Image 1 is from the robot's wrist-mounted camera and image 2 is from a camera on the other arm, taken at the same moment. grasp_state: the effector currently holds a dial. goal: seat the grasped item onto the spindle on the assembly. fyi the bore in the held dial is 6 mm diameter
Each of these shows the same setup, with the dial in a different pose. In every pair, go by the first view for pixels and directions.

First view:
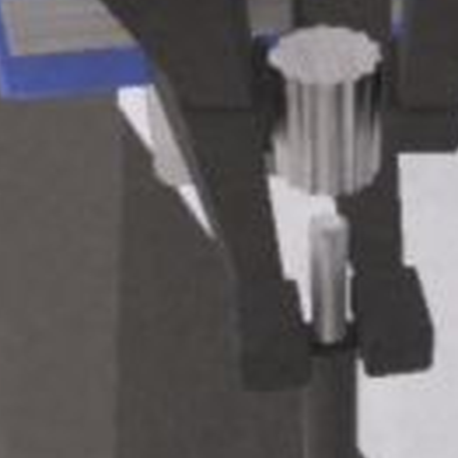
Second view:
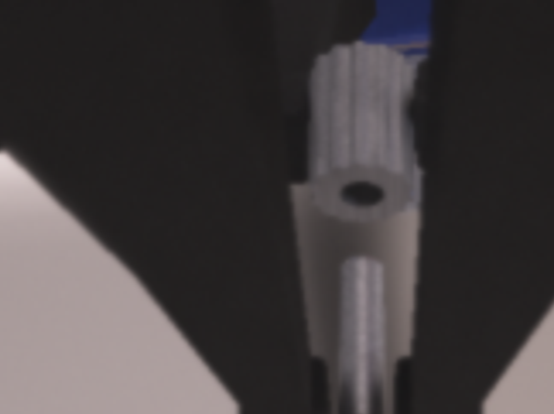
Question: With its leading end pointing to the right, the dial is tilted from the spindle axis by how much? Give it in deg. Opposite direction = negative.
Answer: 0.0
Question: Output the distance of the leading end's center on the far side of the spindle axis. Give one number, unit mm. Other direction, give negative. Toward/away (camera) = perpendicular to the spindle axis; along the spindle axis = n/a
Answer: -0.1
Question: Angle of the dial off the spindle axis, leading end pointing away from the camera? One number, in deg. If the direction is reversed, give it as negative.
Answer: 0.0
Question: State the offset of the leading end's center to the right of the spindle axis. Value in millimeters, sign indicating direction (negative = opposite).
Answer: 0.0
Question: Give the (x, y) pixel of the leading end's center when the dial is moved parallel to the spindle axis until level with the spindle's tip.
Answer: (328, 221)
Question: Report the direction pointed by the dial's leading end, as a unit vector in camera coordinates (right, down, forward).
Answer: [0.01, 0.73, 0.68]
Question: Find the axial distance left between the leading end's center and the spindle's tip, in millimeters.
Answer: 10.0 mm

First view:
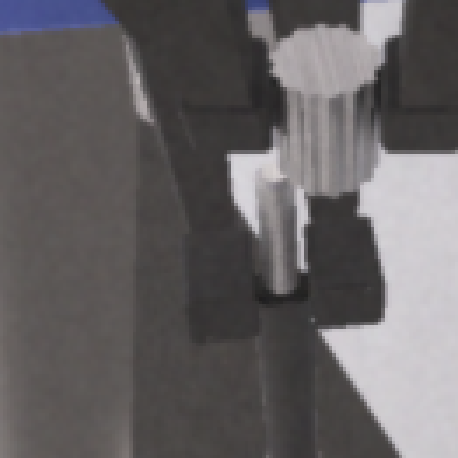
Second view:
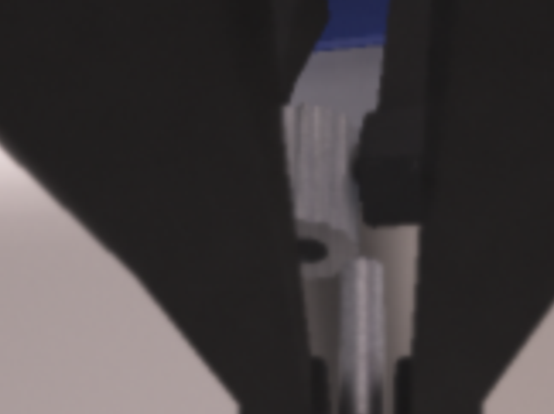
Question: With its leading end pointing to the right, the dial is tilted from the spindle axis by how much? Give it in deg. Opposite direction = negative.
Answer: 0.6
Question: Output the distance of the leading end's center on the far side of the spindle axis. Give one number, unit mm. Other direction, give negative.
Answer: -1.5
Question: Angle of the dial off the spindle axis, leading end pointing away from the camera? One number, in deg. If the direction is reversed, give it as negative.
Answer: 4.1
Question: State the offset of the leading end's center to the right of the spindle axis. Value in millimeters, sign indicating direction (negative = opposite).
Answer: 7.7
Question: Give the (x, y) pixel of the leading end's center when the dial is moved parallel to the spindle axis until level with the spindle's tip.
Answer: (328, 176)
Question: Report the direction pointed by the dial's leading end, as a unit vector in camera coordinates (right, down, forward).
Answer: [0.02, 0.63, 0.77]
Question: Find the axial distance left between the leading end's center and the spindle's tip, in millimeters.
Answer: 3.0 mm

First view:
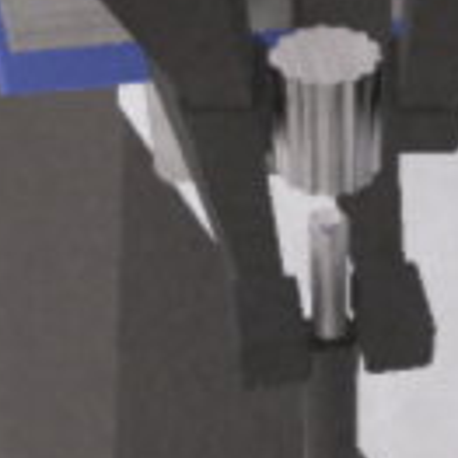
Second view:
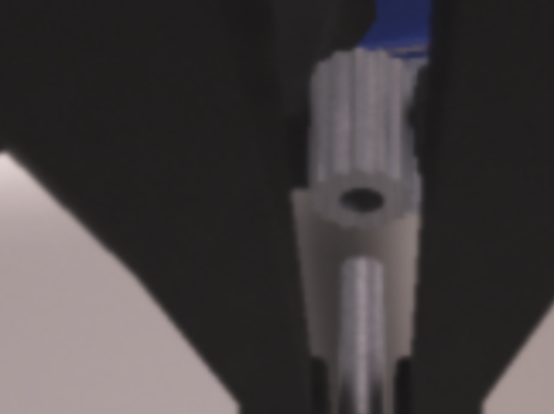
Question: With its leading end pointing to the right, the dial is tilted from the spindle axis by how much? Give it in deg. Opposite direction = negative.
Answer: 0.0
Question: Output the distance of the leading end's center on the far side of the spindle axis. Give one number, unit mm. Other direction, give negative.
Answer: 0.0
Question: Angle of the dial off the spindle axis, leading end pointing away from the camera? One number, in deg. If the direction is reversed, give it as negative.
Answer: 0.0
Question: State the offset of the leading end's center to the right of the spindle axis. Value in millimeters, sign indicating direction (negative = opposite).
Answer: 0.0
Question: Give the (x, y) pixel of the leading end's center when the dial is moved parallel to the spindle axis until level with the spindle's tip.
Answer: (328, 216)
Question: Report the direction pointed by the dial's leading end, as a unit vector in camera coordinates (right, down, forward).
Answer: [0.01, 0.73, 0.68]
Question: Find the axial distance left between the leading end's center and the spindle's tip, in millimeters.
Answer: 9.0 mm
